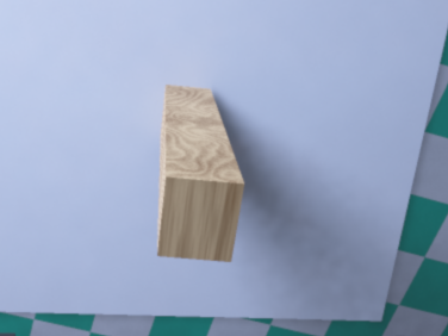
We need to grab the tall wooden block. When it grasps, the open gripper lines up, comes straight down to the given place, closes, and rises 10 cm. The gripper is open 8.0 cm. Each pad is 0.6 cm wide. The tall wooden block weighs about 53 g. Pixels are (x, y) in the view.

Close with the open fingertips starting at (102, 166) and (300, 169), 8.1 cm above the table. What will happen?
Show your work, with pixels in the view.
Way in: clear.
The fingers overlap it by 4.5 cm from their tips.
Width at the pads: 2.6 cm
Once gripped, the pads press on it head-on.
Weight: about 53 g
Center of mass: (190, 151), 0.1 cm horizontally from the middle of where it's gripped
The pads can hold that.
Answer: It's held firmly, and lifts cleanly.
